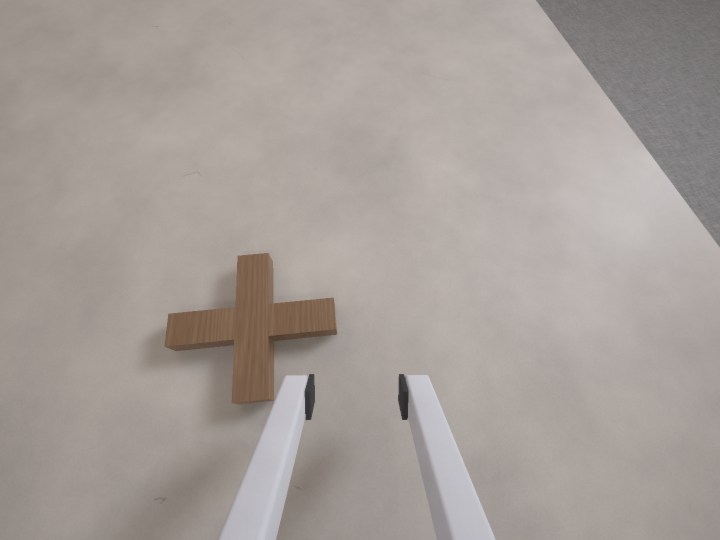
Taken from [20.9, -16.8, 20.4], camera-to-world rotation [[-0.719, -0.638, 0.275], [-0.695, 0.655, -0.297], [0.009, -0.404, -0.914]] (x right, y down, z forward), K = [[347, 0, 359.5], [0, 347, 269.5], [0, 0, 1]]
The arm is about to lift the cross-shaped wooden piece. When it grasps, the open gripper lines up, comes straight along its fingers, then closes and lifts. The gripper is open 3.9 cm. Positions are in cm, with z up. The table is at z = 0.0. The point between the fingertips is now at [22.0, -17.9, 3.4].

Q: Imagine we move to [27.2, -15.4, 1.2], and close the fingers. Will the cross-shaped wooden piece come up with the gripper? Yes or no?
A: Yes
